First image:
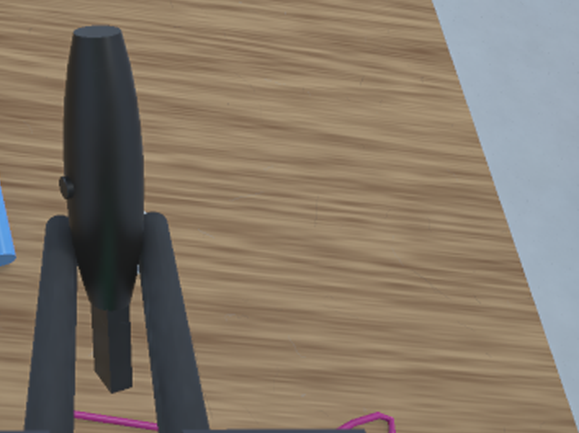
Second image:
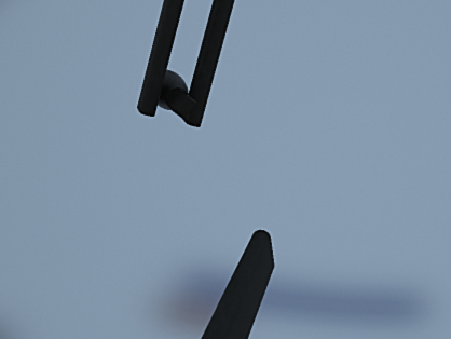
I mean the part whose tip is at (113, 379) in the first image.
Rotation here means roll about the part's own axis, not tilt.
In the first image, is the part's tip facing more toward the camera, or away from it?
away
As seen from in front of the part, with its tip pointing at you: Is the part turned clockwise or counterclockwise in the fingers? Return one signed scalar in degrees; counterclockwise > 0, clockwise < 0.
-24
